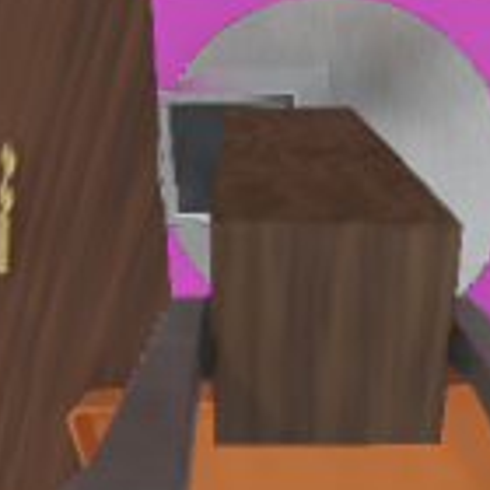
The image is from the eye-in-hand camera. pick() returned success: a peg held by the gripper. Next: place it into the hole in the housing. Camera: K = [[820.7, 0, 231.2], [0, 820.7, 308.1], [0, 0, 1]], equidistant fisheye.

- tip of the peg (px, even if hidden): (288, 168)
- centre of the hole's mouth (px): (227, 161)
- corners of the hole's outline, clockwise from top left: (169, 105), (282, 105), (285, 219), (176, 214)
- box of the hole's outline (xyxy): [169, 105, 285, 219]
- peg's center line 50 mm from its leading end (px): (300, 210)
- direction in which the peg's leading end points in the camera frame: [0.01, -0.37, 0.93]

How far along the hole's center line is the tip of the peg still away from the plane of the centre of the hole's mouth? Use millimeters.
Unclear from this far: roughly 0 to 22 mm. A closer look would settle it.
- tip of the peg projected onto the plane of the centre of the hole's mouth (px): (299, 155)

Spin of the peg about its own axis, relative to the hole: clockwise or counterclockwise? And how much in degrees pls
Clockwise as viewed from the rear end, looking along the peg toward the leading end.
clockwise, 1.6 deg

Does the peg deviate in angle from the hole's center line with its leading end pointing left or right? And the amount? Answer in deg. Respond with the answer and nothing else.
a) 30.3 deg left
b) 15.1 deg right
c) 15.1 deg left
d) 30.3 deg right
c

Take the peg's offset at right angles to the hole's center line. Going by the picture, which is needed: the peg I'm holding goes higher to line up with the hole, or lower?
lower

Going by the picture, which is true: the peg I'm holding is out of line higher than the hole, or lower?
higher

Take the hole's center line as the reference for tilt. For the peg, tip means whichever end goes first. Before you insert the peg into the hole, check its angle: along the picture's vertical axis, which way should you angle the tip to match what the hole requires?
Up
